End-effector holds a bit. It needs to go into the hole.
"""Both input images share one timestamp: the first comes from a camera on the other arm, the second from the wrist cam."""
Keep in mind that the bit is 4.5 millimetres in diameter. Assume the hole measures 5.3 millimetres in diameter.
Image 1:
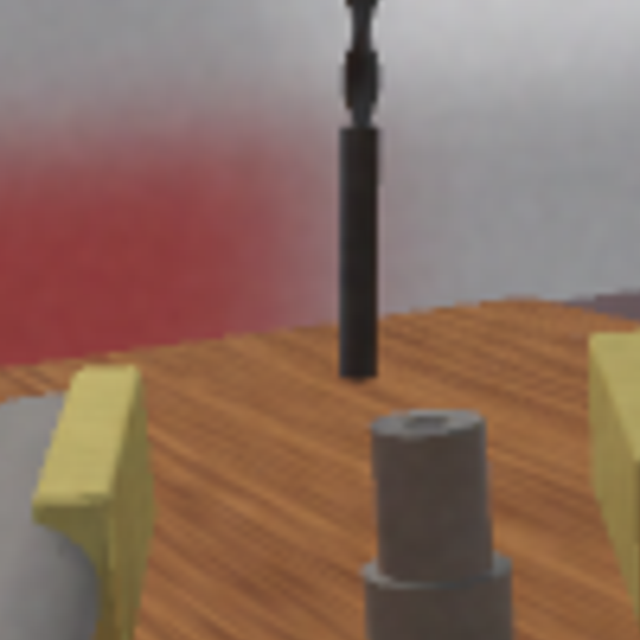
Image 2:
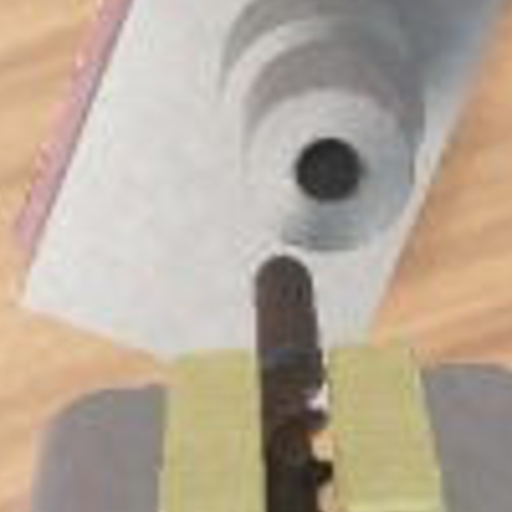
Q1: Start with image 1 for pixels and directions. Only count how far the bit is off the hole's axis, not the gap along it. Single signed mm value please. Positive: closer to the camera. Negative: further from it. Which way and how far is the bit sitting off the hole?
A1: -3

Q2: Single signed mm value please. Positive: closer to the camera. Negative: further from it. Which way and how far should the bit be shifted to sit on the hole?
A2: 3

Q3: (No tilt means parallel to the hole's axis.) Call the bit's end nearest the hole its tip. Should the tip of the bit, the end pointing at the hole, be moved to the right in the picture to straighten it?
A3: Yes

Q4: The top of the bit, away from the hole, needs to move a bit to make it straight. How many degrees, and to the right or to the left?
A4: 5° to the left

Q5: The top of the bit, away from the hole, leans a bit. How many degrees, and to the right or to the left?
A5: 5° to the right

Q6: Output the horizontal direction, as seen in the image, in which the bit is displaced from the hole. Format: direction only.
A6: left

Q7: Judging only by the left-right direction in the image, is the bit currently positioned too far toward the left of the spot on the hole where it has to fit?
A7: Yes
